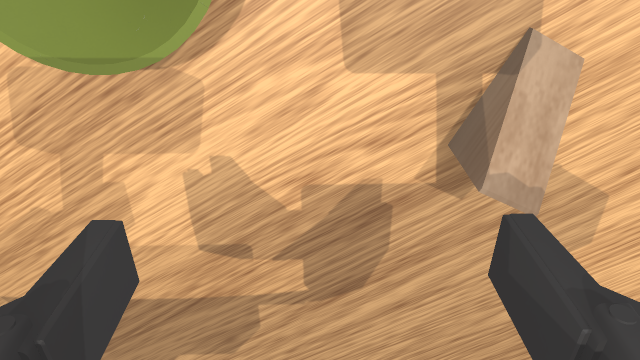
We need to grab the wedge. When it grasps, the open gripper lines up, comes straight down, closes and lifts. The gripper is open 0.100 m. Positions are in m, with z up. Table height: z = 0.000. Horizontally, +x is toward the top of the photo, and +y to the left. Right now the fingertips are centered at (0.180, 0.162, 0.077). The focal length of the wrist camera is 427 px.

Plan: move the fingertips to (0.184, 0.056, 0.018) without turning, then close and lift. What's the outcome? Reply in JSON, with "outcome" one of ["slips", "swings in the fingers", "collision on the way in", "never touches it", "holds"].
{"outcome": "holds"}
